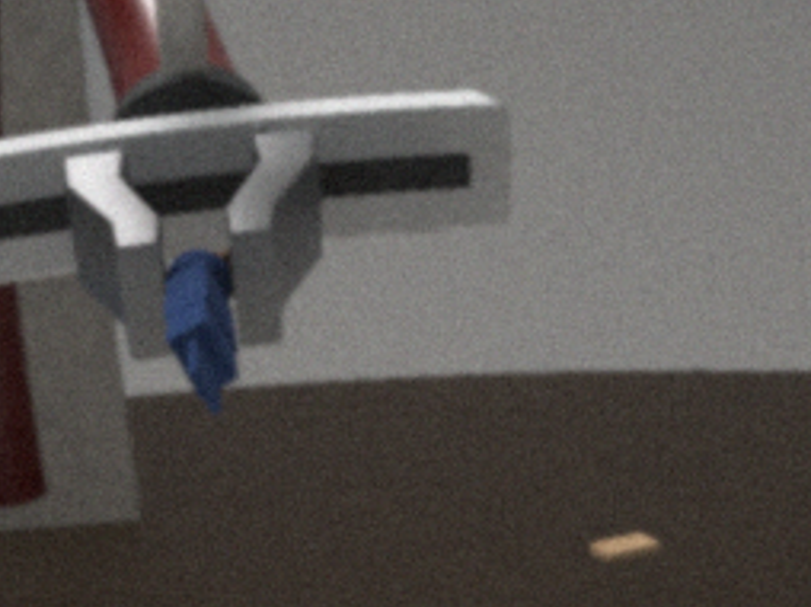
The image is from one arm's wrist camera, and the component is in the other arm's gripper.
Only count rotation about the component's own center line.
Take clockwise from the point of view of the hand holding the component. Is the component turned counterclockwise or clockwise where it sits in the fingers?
clockwise
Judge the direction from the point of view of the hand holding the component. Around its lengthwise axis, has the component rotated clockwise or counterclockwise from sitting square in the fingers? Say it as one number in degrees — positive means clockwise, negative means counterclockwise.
22
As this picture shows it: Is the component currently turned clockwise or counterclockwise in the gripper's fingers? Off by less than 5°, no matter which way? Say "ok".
counterclockwise
